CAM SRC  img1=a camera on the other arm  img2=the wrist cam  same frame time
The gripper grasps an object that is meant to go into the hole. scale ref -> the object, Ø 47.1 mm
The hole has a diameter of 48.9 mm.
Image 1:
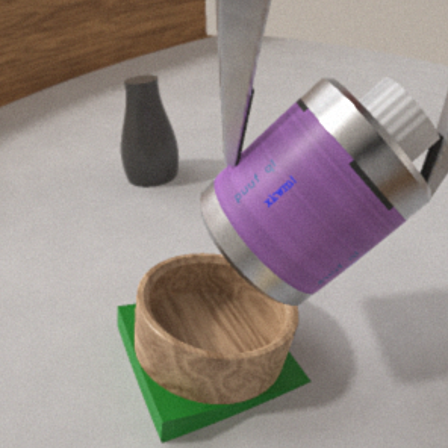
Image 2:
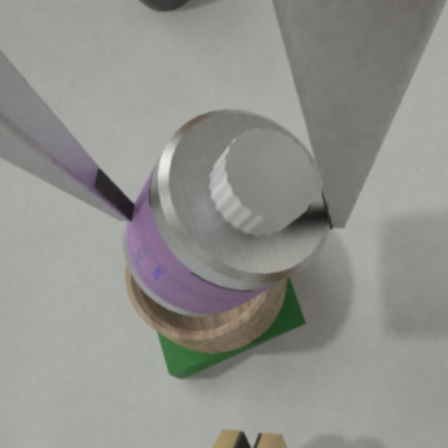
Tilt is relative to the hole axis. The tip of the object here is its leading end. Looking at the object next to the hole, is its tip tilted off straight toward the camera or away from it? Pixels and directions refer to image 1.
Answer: Its tip is tilted off toward the camera.
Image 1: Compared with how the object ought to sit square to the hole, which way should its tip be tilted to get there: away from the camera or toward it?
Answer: Away from the camera
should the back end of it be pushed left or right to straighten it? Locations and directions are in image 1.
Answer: left
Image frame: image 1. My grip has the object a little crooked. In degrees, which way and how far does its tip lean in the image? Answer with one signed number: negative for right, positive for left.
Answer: 33.3°
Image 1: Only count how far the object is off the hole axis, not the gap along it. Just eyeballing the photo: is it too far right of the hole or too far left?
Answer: It's too far right.
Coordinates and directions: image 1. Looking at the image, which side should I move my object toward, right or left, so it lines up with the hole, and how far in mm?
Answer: Left, 6.5 mm
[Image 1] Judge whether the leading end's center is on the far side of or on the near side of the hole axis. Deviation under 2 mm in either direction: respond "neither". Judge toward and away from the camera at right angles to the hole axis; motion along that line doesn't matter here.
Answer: neither
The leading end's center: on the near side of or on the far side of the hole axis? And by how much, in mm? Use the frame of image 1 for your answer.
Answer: 0.7 mm to the near side
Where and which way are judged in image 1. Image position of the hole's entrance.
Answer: (219, 298)
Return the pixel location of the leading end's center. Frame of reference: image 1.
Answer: (251, 247)
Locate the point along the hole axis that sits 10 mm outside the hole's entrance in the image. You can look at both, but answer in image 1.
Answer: (224, 275)
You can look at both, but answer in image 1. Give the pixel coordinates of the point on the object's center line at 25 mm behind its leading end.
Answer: (310, 196)
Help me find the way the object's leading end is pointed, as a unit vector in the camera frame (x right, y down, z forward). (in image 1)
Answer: [-0.70, 0.61, 0.36]
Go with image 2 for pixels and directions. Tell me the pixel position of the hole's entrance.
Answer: (200, 266)
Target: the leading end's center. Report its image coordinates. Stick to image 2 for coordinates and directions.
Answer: (196, 248)
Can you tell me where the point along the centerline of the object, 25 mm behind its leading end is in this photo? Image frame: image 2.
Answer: (219, 225)
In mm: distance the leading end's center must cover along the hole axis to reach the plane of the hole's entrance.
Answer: 23.0 mm
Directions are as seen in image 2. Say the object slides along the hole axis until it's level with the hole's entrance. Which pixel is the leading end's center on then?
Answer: (216, 271)
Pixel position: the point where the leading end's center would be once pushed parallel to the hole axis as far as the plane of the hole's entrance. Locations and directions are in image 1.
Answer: (237, 303)
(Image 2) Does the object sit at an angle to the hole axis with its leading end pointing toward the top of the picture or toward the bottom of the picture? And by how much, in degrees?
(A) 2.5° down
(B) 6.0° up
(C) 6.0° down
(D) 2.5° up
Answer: D
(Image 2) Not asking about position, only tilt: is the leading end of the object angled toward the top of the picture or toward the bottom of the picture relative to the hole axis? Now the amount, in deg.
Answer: 2.5° up
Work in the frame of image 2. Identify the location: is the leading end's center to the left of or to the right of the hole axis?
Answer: right
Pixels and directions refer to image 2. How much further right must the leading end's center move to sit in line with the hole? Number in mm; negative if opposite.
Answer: -6.2
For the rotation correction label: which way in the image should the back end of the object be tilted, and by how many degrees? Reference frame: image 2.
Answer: Left, 33.5°
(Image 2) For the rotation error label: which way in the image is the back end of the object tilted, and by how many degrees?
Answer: Right, 33.5°
